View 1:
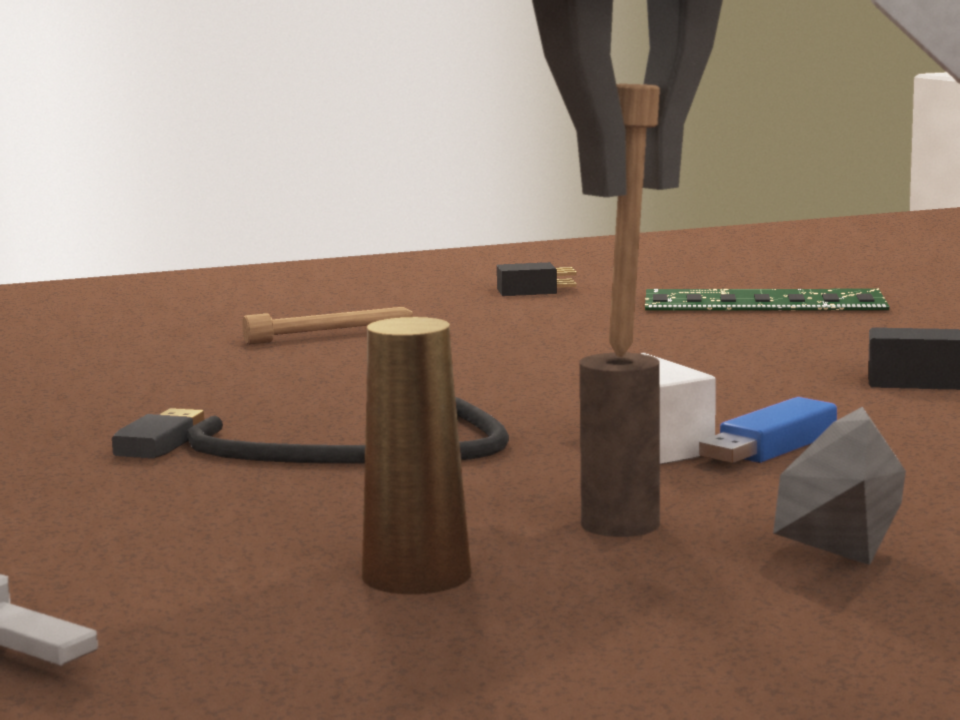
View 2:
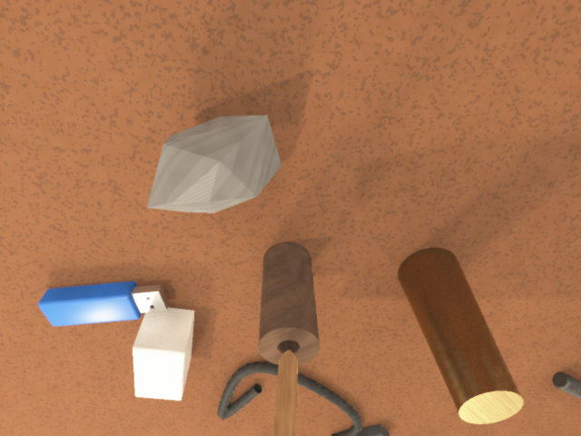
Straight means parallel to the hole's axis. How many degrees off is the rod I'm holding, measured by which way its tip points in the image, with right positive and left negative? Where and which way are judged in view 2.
3°
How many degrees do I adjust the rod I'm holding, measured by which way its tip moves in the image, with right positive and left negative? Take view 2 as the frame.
-3°
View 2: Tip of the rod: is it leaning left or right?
Right.
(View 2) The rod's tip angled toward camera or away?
away
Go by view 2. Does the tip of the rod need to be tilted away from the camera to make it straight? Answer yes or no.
no
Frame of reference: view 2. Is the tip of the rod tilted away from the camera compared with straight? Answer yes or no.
yes
